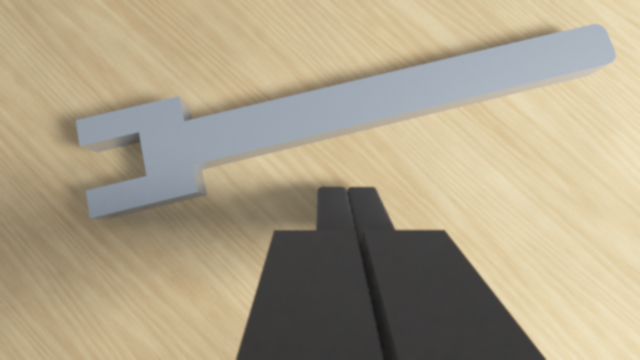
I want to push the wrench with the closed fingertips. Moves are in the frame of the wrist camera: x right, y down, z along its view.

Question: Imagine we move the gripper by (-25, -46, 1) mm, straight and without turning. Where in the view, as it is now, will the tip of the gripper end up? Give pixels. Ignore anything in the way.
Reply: (283, 90)

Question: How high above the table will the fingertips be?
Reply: 10 mm

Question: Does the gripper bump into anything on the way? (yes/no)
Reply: yes
